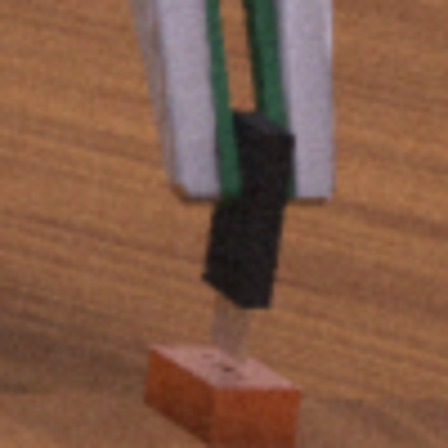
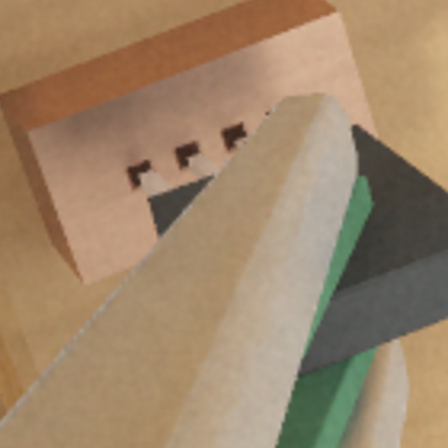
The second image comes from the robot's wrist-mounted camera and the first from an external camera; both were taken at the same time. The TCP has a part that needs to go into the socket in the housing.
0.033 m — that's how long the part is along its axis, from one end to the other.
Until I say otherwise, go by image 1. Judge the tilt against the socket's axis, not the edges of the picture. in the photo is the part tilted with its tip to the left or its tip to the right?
left
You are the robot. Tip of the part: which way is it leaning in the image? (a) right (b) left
b
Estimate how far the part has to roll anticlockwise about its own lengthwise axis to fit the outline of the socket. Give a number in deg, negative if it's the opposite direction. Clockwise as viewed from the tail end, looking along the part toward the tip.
+4
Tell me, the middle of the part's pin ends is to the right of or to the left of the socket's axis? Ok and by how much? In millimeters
0.1 mm right
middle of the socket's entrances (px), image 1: (224,367)
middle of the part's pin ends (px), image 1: (226,353)
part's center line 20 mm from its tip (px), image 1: (248,211)
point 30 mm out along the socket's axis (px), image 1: (248,151)
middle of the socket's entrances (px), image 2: (213,146)
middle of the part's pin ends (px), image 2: (220,153)
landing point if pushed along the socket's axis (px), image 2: (212,145)
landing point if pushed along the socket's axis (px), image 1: (225,366)
